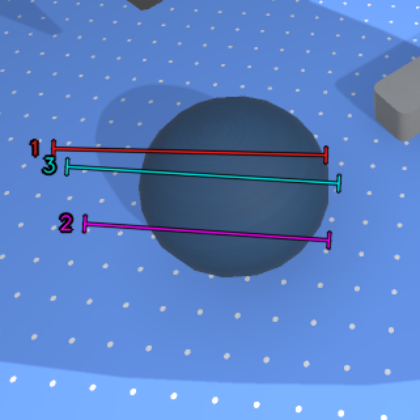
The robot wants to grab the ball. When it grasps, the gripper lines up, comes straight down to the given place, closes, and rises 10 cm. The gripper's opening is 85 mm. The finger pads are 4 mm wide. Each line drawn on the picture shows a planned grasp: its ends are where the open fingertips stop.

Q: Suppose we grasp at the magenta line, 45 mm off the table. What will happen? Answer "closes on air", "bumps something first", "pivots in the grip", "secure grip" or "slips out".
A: slips out
